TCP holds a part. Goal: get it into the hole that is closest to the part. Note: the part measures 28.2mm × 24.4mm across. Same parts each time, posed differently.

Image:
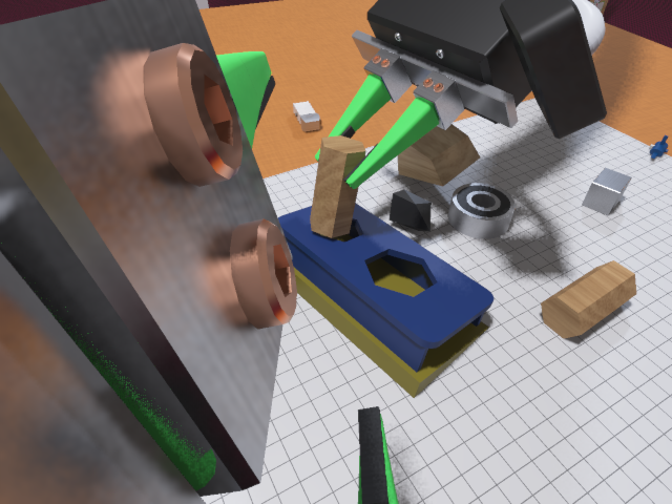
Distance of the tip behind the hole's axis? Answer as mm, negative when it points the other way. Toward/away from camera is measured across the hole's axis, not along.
-5.5
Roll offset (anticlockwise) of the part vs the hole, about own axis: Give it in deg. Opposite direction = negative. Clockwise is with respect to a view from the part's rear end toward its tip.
-6.1
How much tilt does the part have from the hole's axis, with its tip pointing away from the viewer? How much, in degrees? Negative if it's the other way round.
-2.7

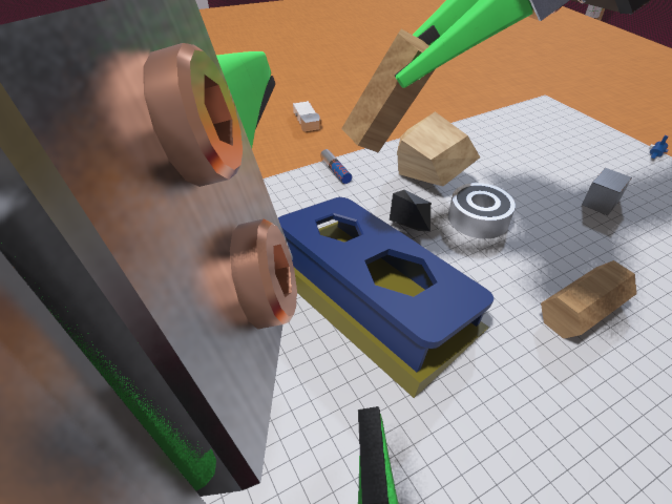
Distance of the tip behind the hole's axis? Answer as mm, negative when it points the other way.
-6.2
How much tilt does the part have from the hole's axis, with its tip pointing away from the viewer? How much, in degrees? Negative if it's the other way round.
2.3
